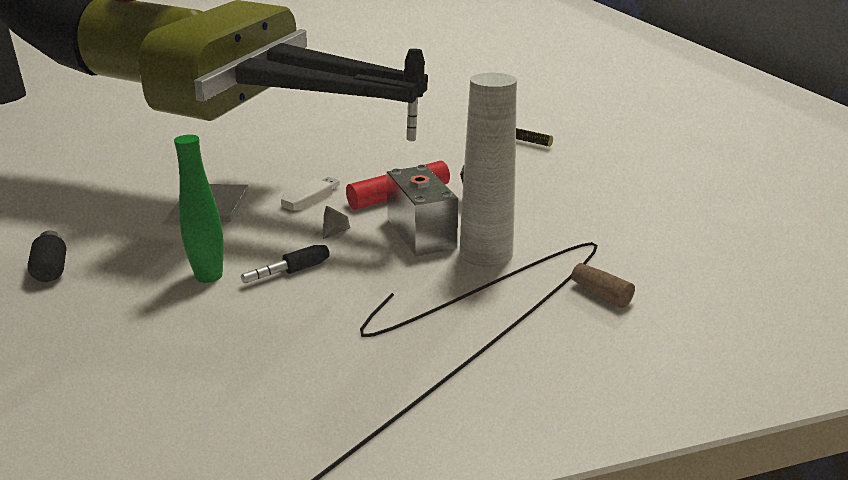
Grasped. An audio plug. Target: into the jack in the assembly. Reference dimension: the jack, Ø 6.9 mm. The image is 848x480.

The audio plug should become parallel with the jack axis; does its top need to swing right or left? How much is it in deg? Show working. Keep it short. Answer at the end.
Tip at [411, 140]
50 mm back along its center line: [414, 63]
If it were straight, that would be at [410, 64]
The difference has a component of 4.5 px right
At about 1.61 px/mm, that's 4.5 / 1.61 = 2.8 mm
Its top leans asin(2.8 / 50) = 3° that way, so its tip points left
Answer: 3 degrees left

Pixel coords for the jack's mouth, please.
[419, 179]

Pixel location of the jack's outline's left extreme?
[414, 179]

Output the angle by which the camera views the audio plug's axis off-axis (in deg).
73

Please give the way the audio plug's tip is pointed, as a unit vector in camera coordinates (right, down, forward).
[-0.05, 0.91, 0.42]

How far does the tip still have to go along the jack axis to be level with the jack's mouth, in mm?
26.6 mm

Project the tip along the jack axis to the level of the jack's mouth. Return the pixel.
[411, 177]

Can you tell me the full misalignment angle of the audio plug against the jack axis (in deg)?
5
